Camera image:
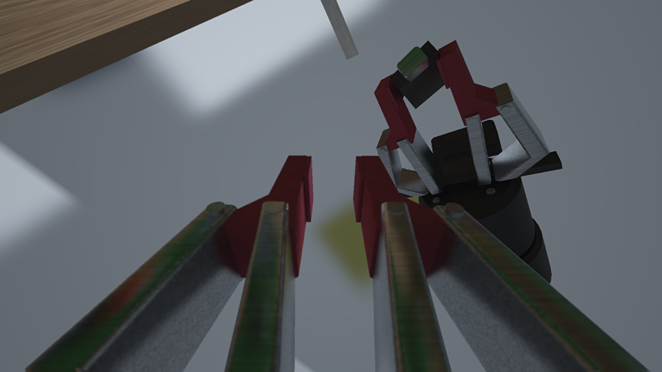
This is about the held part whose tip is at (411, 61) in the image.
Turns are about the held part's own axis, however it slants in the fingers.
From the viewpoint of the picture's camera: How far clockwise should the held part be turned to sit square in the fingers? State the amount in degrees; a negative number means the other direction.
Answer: 22
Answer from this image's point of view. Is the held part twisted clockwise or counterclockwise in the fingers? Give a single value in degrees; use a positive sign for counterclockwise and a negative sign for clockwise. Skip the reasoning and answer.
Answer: 22
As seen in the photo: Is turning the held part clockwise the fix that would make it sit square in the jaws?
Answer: Yes
